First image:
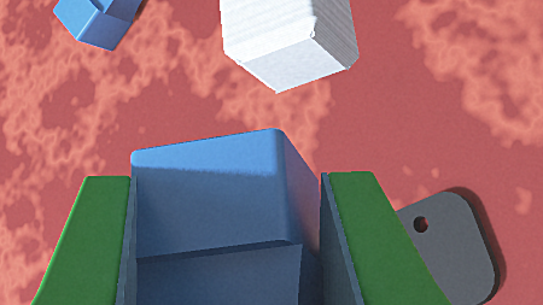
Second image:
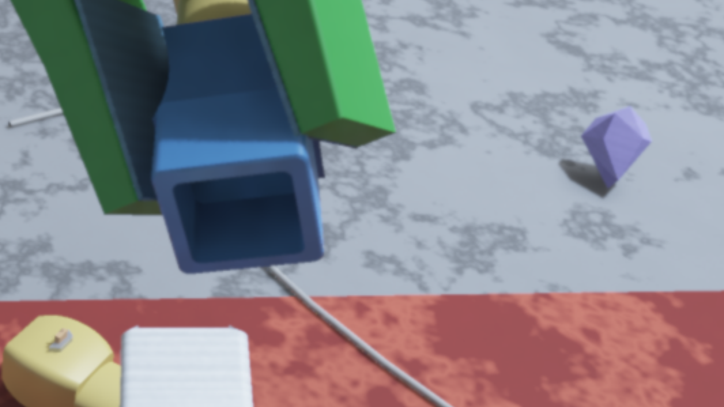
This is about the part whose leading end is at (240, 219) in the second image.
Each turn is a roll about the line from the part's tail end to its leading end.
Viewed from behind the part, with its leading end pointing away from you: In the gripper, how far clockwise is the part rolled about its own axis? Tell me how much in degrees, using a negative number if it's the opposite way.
-20
